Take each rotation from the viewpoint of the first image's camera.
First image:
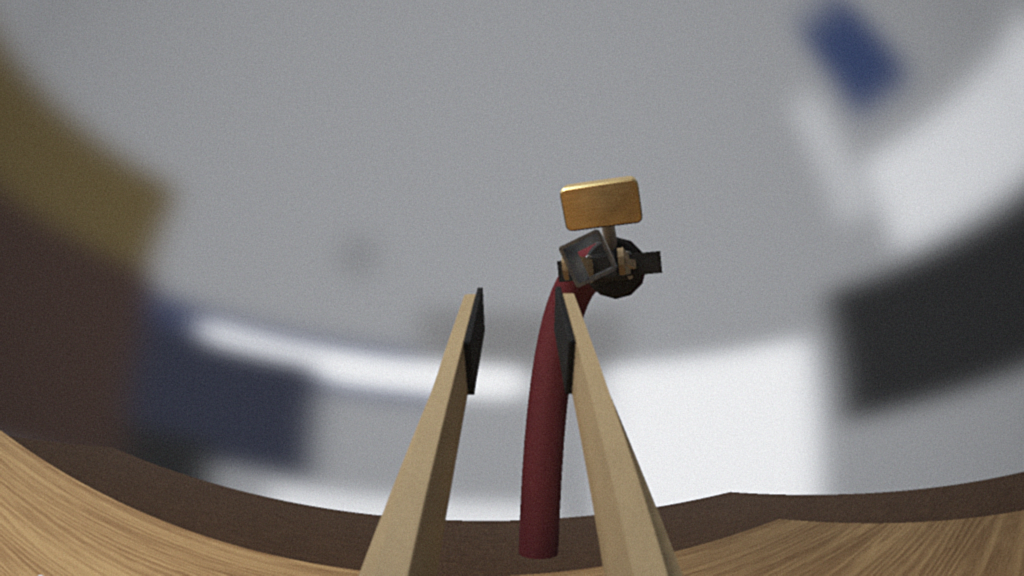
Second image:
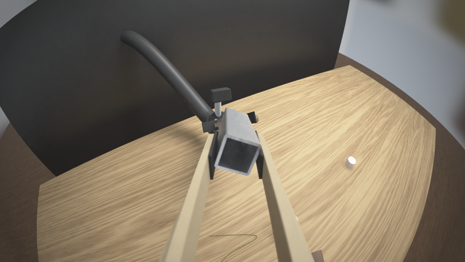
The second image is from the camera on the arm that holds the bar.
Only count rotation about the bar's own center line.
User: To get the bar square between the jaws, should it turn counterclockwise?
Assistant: no
